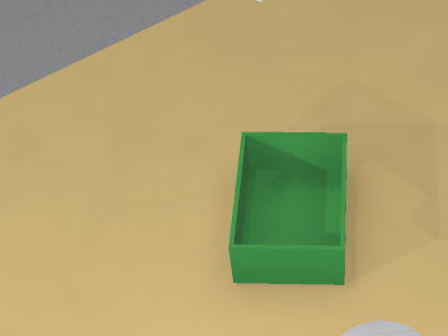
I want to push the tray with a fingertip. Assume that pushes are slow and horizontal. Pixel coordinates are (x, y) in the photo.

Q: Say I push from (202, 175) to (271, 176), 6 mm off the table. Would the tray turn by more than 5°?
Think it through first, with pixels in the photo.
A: In the photo, it goes mostly right.
The center of mass is at (291, 210). Projected to the push's height, it's at (292, 219).
The push's line passes above the center of mass.
Pushing right, above the center of mass, turns it clockwise.
Answer: Yes.
